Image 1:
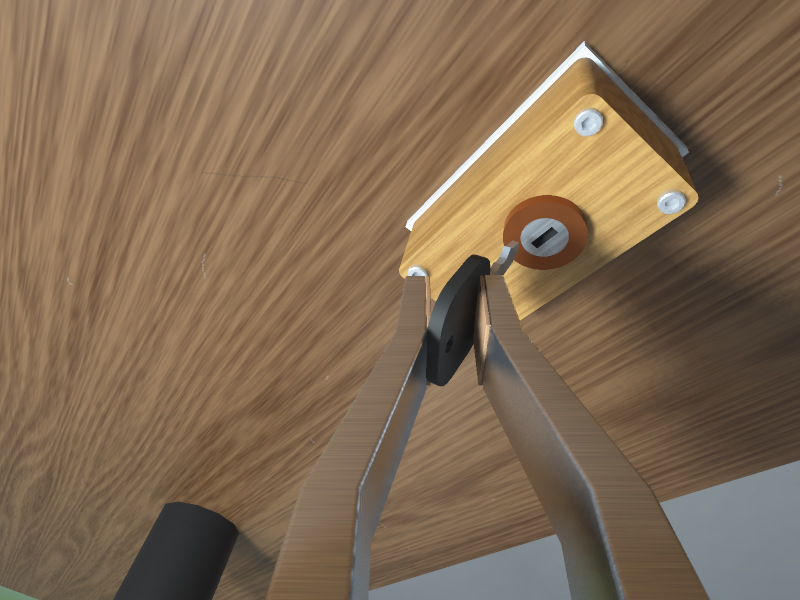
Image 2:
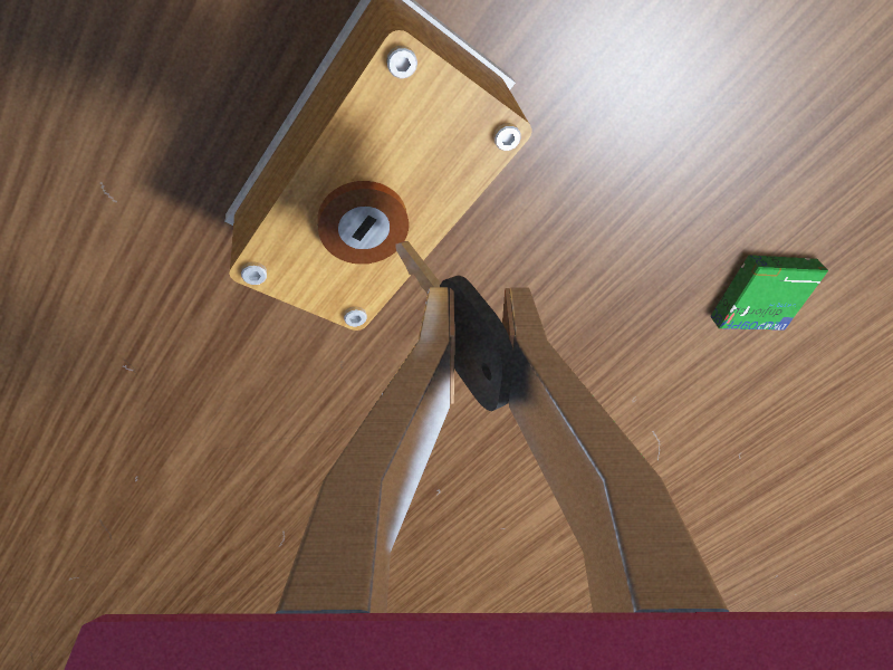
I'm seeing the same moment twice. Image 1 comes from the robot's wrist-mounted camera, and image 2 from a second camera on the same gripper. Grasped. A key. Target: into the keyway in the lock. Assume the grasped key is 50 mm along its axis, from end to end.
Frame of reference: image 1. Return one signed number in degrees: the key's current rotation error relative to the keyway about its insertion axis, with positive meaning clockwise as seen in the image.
-38

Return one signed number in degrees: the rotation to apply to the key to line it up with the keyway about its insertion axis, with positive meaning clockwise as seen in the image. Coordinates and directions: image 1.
38

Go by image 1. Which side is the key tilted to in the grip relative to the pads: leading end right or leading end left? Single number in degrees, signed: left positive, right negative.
-29

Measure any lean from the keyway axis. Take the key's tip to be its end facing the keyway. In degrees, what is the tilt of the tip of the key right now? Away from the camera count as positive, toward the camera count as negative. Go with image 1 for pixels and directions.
+6°

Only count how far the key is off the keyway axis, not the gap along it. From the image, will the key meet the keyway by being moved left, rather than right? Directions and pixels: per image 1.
No

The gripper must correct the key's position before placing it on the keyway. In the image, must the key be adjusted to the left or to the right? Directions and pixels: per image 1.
To the right

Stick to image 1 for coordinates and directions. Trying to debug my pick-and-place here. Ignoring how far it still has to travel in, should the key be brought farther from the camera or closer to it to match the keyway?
Farther

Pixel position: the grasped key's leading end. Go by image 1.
(515, 244)

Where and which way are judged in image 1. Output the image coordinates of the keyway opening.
(544, 237)

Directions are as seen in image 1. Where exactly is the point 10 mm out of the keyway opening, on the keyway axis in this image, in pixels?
(544, 259)

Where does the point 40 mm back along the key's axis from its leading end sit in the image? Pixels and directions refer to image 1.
(452, 329)

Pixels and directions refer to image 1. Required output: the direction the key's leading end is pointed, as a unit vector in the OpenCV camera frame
[0.50, -0.55, 0.67]

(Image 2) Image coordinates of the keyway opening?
(364, 228)

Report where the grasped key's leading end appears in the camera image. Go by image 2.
(399, 246)

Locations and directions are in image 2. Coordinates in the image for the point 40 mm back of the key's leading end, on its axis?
(481, 354)

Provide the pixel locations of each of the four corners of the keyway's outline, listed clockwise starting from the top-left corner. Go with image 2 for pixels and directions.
(368, 214), (377, 219), (360, 241), (351, 236)

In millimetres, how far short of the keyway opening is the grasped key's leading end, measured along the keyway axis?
6.9 mm

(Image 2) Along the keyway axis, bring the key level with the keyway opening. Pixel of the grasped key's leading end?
(395, 230)

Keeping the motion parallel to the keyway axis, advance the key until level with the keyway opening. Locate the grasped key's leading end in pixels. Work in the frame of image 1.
(516, 230)

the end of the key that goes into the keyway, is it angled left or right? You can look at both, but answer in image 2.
left
